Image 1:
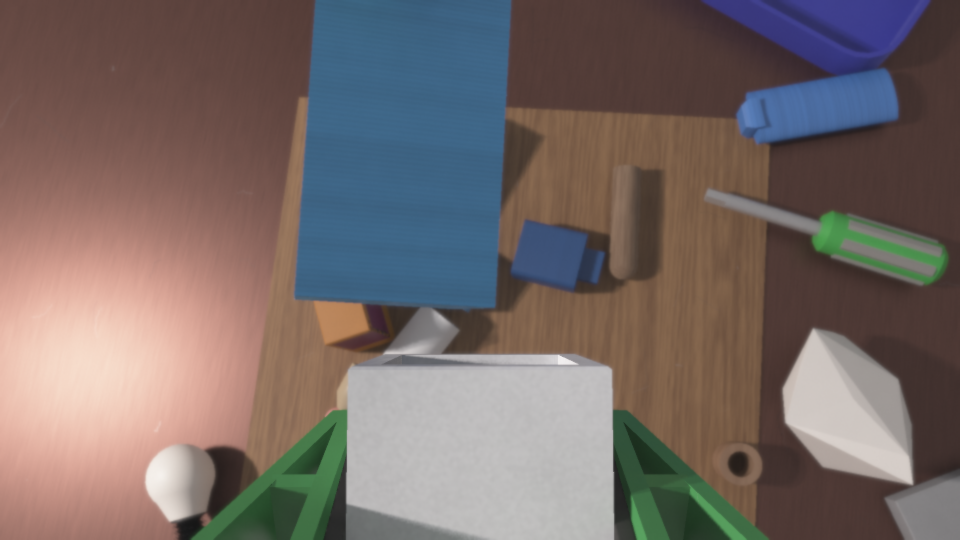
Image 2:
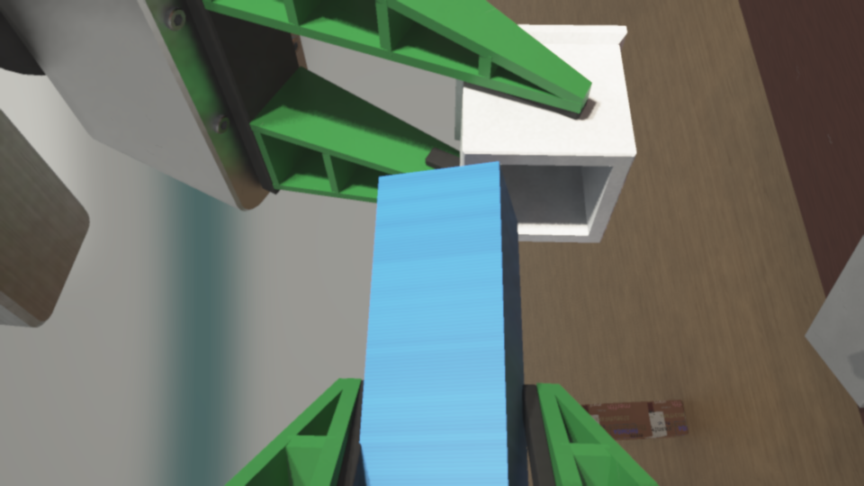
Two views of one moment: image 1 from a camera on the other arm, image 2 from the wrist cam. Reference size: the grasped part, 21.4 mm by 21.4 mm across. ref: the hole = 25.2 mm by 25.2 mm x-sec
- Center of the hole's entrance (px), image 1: (479, 359)
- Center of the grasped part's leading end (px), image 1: (385, 303)
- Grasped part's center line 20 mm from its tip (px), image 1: (396, 140)
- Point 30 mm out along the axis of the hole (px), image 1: (479, 153)
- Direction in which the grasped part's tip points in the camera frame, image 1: [-0.05, 1.00, -0.07]
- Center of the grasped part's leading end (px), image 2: (452, 200)
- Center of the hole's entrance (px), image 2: (538, 202)
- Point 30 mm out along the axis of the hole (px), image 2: (546, 337)
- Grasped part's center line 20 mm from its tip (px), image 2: (450, 299)
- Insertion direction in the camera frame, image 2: [0.03, -0.86, 0.51]
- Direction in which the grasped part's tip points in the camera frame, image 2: [0.02, -0.89, 0.46]
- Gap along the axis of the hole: 7.6 mm
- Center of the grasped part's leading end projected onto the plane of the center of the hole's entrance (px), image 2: (452, 167)
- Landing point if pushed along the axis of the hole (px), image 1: (385, 367)
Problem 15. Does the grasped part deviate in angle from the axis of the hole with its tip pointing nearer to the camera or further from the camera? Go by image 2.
Nearer
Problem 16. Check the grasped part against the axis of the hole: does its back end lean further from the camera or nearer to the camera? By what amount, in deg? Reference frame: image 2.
3° further
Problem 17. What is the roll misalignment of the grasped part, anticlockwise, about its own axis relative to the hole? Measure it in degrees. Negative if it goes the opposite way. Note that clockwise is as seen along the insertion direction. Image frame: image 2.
14
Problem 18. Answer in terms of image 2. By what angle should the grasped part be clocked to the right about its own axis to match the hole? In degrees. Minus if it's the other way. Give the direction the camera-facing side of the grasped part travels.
14
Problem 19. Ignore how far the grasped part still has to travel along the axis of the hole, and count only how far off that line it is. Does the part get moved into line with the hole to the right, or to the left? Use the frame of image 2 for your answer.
right
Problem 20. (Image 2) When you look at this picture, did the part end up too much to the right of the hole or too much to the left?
left
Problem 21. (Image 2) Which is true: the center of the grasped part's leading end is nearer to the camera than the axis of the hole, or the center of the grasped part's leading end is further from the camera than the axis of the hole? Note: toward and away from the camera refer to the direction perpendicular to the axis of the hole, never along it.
Nearer
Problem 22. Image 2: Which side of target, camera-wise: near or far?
Near.
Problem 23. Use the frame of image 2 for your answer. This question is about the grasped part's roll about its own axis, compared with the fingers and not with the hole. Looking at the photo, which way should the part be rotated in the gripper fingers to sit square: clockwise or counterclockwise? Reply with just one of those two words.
clockwise
